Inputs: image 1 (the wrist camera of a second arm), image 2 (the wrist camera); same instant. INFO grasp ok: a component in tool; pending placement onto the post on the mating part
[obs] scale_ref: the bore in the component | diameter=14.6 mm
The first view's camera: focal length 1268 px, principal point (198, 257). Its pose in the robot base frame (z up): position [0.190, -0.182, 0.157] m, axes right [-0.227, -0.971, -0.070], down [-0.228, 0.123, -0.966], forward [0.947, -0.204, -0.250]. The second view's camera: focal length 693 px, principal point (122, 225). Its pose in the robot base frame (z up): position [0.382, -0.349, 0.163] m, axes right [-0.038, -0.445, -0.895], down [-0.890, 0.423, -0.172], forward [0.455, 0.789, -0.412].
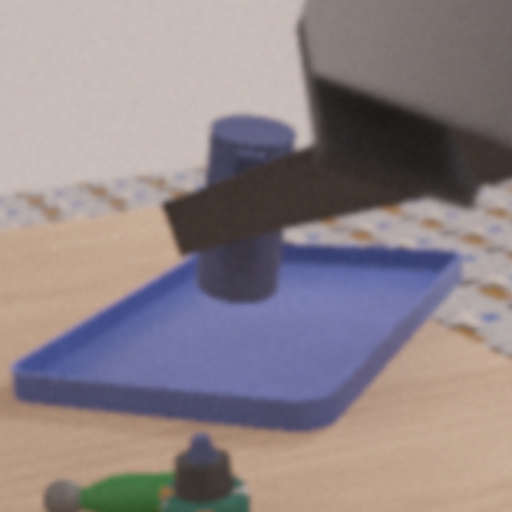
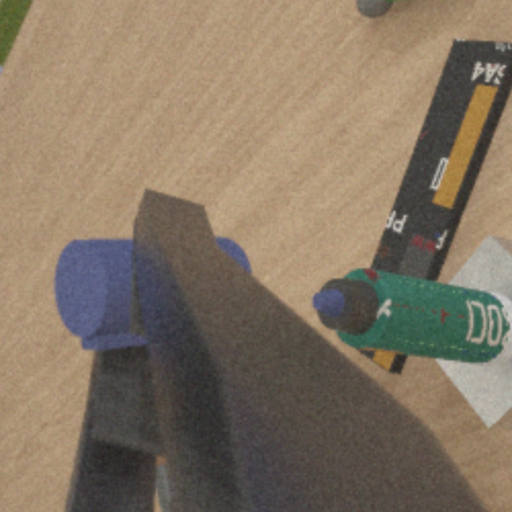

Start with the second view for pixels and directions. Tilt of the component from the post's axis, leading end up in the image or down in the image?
up

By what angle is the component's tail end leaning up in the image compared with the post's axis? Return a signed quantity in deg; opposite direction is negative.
-10

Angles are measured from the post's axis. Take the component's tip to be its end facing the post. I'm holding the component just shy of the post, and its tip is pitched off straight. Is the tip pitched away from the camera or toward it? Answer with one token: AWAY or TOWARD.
AWAY

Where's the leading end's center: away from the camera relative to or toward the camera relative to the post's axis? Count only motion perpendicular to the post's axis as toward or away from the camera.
toward

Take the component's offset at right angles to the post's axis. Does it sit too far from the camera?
No.
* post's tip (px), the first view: (200, 436)
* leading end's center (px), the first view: (236, 285)
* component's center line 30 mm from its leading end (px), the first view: (251, 150)
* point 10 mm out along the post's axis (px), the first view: (197, 392)
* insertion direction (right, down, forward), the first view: [0.07, 0.97, 0.25]
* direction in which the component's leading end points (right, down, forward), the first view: [-0.08, 0.89, 0.45]
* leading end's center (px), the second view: (222, 278)
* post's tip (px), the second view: (317, 300)
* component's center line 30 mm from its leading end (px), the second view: (100, 286)
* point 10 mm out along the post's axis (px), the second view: (283, 295)
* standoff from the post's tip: 33.4 mm
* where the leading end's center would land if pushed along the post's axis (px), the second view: (347, 299)
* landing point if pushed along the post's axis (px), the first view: (246, 435)
